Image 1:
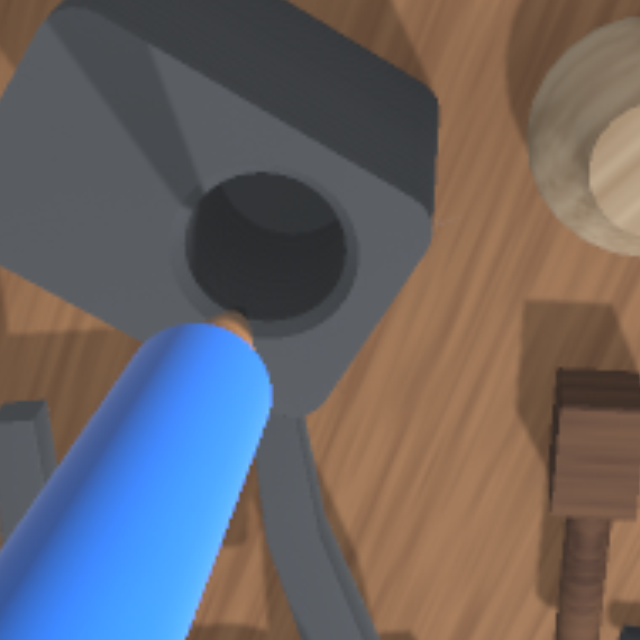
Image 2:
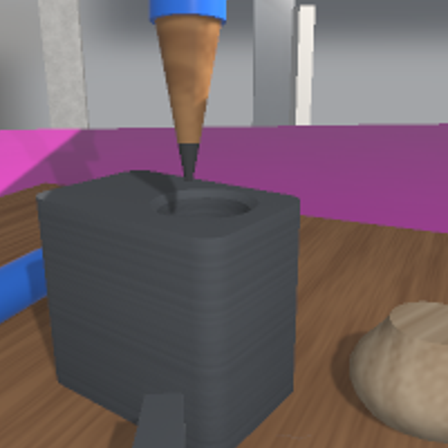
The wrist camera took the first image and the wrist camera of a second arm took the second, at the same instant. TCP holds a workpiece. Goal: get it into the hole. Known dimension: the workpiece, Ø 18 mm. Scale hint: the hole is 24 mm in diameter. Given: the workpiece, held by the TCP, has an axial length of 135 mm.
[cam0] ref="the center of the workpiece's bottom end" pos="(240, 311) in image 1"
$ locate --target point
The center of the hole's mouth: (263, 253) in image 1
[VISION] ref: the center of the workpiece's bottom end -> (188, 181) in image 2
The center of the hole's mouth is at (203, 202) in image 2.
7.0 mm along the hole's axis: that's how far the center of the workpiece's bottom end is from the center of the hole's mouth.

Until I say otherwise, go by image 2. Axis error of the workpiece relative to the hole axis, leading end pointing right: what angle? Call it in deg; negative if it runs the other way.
-1.1
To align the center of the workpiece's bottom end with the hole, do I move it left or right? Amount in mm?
3.6 mm right
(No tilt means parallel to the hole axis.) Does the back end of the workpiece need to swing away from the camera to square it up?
No
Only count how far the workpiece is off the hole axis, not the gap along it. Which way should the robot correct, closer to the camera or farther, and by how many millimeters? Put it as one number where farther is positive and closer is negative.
+5.8 mm
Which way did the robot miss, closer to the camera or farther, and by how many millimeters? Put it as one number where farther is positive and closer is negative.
-5.8 mm
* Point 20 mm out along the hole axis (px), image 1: (246, 310)
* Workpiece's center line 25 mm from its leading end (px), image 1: (213, 363)
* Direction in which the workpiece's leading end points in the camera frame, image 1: [-0.01, -0.23, 0.97]
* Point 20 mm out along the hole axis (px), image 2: (202, 124)
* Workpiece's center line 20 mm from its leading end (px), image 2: (188, 97)
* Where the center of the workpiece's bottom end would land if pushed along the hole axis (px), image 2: (189, 209)
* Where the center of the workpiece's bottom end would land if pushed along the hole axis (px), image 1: (246, 291)
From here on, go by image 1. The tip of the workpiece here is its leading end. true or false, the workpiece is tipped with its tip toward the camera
false
